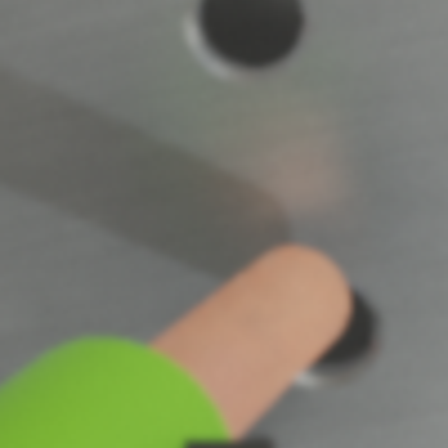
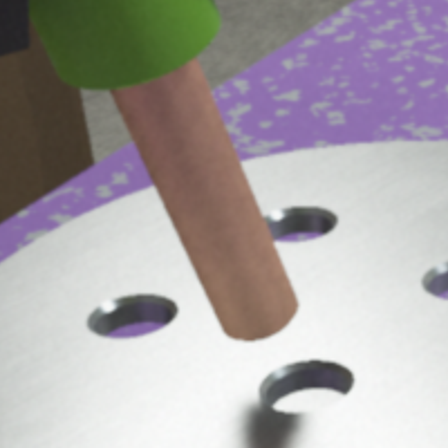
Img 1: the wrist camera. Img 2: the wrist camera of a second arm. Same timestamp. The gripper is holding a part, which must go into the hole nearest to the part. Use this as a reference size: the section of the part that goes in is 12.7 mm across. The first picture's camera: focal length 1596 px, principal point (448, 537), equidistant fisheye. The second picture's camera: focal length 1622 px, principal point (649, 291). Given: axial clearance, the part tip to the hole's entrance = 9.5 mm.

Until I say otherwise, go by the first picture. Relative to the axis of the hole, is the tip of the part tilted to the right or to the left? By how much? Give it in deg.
14° right
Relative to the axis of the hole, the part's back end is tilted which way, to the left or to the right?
left
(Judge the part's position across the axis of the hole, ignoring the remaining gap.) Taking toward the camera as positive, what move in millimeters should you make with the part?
-6.8 mm
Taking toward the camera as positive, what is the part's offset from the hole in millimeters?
6.8 mm
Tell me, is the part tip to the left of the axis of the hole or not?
yes
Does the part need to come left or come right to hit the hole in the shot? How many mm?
Right, 3.7 mm
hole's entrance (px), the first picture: (322, 331)
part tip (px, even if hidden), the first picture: (300, 296)
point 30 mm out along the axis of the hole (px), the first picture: (302, 422)
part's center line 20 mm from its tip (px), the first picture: (239, 350)
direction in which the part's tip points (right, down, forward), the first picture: [0.24, -0.42, 0.88]
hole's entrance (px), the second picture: (306, 384)
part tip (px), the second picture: (262, 319)
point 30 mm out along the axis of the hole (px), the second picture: (284, 214)
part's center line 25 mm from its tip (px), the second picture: (205, 191)
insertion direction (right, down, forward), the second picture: [0.01, 0.87, 0.50]
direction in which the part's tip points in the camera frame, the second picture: [0.18, 0.76, 0.62]
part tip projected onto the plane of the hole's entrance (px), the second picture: (269, 370)
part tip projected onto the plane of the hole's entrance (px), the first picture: (306, 273)
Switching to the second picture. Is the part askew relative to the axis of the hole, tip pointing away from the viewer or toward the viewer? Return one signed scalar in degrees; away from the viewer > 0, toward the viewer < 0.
7
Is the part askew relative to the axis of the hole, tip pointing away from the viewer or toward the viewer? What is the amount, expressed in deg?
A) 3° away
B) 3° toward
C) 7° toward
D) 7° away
D
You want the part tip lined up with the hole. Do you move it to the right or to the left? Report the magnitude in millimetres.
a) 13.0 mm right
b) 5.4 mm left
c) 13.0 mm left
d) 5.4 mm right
d
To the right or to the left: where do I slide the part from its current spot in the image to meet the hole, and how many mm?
To the right, 5.4 mm
